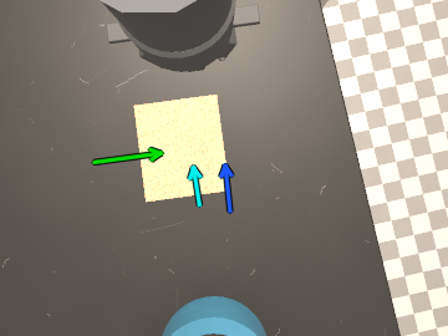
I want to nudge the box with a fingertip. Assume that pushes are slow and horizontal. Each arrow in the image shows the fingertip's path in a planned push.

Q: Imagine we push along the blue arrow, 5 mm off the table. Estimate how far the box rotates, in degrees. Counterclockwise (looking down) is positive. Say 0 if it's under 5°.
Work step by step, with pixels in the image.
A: The push goes from (230, 211) to (225, 165).
In the image, it goes mostly up.
The center of mass is at (186, 145).
The push's line passes right of the center of mass.
Pushing up, right of the center of mass, turns it counterclockwise.
Answer: 8
